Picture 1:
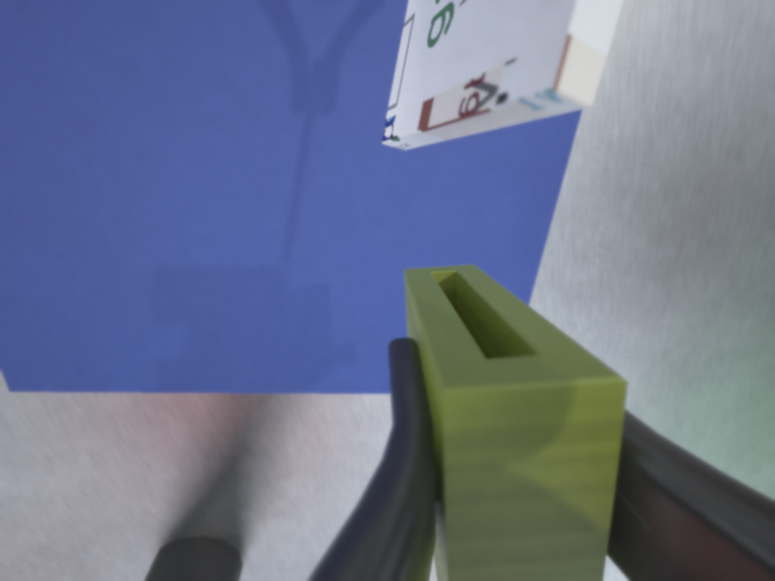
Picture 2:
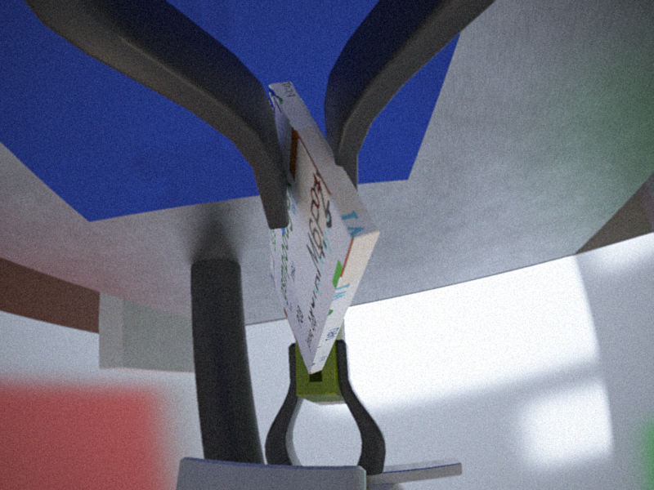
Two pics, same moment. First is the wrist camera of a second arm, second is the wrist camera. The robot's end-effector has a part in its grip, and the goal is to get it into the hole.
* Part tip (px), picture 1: (449, 132)
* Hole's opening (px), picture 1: (465, 298)
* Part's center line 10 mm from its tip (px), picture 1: (466, 53)
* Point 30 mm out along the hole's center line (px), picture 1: (464, 92)
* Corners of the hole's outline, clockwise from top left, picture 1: (431, 272), (456, 270), (539, 354), (486, 358)
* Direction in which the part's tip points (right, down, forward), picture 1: [-0.20, 0.96, 0.19]
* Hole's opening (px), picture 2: (314, 334)
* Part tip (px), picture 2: (294, 321)
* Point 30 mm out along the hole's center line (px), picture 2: (298, 312)
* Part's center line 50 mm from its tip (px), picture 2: (302, 250)
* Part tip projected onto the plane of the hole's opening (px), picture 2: (308, 338)
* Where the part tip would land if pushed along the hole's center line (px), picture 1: (452, 302)

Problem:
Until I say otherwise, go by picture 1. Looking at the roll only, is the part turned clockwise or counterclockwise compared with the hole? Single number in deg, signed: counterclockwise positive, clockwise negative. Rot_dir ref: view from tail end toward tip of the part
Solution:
20

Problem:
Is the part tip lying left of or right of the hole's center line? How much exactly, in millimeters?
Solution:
Left, 2.1 mm

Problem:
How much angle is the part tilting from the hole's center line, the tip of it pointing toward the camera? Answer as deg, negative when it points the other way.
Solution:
7

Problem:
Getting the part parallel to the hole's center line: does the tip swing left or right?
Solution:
Right

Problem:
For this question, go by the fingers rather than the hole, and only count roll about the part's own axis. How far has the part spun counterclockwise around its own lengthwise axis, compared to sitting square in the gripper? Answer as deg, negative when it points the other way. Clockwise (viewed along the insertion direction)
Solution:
15

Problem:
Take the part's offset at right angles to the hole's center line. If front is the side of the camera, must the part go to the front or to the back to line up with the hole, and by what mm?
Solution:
To the back, 2.2 mm.

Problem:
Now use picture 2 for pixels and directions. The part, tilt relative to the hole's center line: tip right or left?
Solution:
Left

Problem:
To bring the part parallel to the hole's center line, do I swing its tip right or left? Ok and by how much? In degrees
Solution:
Right, 15°
